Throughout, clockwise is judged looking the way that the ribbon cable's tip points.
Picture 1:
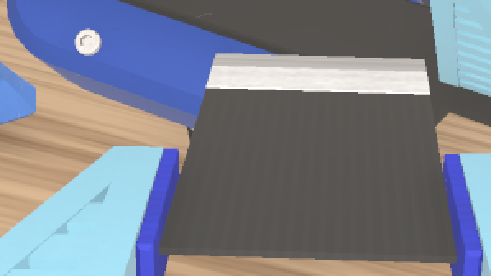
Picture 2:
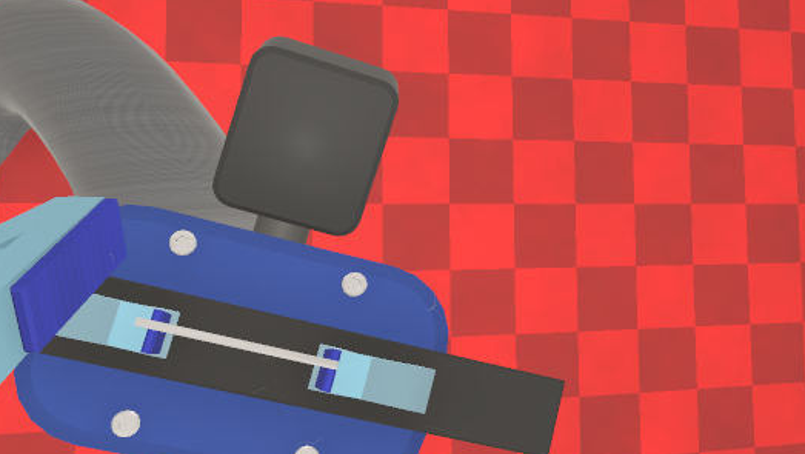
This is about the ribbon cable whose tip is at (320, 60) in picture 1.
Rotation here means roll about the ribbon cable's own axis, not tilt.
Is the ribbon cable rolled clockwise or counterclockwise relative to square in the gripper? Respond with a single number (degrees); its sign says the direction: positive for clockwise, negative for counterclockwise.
0
